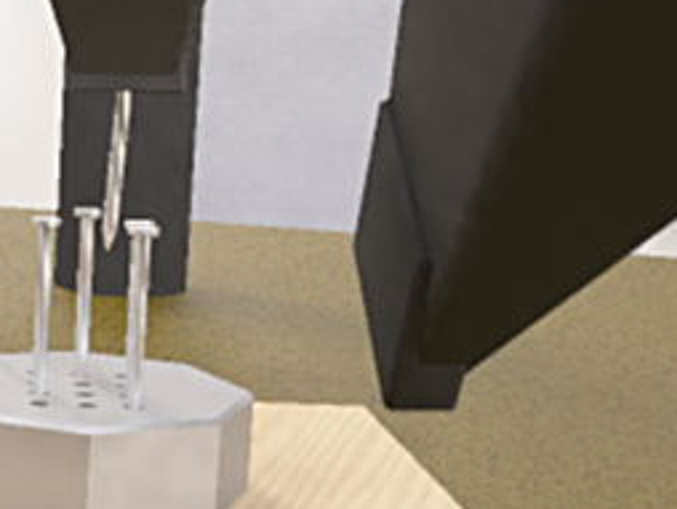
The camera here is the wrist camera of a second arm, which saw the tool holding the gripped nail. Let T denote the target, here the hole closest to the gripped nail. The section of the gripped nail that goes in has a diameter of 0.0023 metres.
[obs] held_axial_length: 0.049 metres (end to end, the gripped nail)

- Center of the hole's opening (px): [86, 405]
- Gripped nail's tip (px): [107, 249]
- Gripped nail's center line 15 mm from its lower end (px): [116, 164]
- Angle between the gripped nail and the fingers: 5.1°
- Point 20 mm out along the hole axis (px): [92, 294]
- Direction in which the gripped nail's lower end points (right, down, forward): [-0.10, 0.98, 0.17]
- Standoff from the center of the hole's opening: 28.1 mm
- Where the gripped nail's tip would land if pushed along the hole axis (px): [99, 404]
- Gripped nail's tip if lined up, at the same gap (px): [94, 249]
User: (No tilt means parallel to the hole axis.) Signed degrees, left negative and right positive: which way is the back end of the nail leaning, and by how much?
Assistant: +3.2°
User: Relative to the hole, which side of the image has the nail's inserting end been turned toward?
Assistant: Left
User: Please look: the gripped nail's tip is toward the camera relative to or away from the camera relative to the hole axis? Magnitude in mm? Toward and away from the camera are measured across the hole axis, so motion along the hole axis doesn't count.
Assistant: 0.9 mm away
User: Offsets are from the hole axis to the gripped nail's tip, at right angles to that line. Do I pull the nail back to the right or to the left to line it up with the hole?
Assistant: left
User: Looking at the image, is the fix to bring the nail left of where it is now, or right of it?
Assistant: The fix is to bring it left.
